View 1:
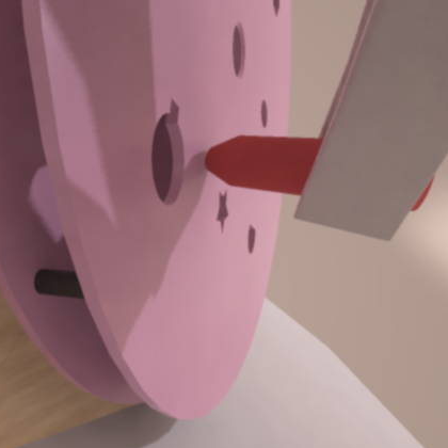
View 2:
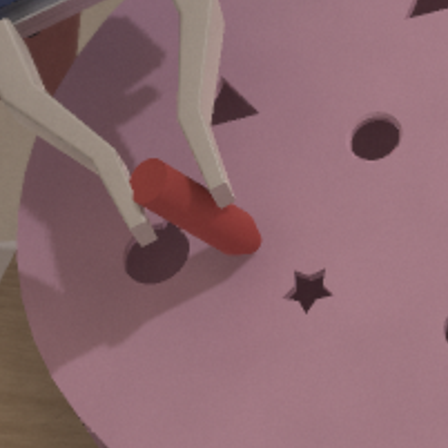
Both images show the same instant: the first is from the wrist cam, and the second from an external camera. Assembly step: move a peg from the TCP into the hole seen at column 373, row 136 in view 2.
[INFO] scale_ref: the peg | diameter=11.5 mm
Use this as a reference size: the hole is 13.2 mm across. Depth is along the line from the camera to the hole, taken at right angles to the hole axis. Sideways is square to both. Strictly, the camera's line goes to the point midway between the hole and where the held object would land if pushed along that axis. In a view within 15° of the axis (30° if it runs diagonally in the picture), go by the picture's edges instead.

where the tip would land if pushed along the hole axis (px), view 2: [253, 245]
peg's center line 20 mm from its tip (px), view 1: [292, 166]
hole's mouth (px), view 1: [239, 51]
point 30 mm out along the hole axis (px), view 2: [346, 68]
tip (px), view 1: [212, 159]

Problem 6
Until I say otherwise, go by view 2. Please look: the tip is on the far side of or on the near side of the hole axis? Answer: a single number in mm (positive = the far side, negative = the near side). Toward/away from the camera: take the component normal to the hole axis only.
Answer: -14.8

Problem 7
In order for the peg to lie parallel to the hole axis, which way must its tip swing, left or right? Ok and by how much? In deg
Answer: left, 21 deg
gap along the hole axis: 1.2 mm
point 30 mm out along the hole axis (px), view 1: [365, 25]
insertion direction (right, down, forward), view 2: [0.23, 0.67, 0.71]
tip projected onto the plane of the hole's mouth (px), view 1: [207, 159]
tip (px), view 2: [252, 242]
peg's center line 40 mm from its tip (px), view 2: [155, 185]

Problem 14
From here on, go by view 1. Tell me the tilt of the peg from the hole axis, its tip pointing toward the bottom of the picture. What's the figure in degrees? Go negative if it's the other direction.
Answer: -5
